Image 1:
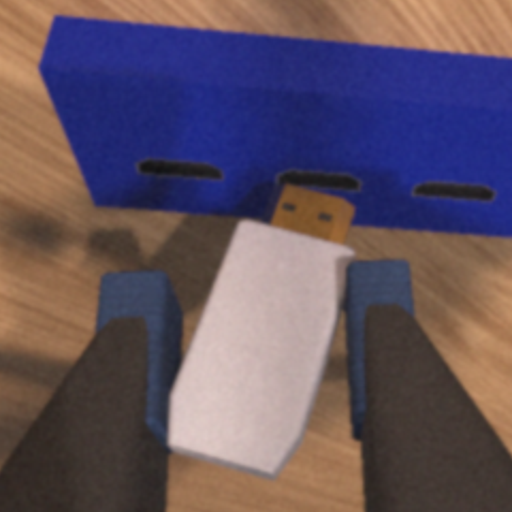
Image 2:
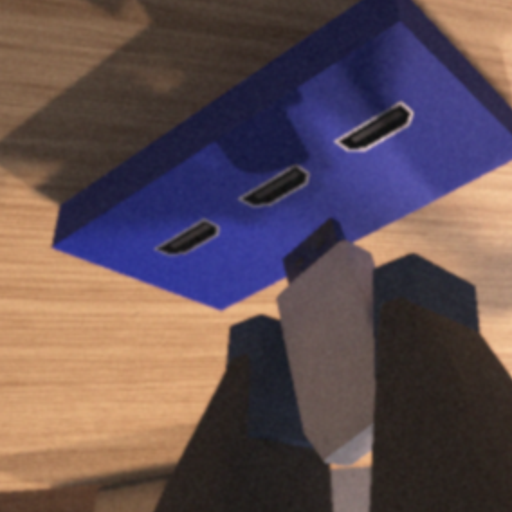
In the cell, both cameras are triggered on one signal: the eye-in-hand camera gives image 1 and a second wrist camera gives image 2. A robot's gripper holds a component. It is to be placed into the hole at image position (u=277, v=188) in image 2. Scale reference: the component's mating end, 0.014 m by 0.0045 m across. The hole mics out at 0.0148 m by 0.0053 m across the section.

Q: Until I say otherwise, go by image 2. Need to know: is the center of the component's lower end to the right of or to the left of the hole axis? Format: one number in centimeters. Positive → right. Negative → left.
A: 0.67
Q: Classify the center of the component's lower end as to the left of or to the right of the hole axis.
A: right
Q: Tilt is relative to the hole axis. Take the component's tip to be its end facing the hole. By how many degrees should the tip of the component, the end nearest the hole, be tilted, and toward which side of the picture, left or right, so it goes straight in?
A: 9° to the right
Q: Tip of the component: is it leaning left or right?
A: Left.
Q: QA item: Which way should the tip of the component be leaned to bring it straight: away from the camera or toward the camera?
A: The tip should be leaned 10° toward the camera.
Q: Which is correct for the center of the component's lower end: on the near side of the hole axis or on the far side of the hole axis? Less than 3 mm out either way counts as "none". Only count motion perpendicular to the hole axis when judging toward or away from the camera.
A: far side
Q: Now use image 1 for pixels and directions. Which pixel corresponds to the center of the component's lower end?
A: (314,196)
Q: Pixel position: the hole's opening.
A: (319,180)
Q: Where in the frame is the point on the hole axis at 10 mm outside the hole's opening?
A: (315,229)
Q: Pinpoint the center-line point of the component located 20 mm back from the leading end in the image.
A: (276,305)
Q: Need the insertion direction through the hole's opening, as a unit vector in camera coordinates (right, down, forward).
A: [0.03, -0.86, 0.51]
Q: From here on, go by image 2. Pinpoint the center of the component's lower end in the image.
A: (313,241)
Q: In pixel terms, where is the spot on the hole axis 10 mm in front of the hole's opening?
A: (278,230)
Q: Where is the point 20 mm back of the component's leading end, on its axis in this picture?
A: (335,320)
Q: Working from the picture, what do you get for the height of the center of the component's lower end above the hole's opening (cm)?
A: 0.86
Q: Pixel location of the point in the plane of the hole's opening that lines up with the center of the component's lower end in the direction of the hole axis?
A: (311,206)
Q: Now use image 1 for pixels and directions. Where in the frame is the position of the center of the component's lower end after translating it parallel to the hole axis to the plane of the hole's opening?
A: (318,152)
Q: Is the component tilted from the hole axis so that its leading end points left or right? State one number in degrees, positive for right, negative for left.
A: 13
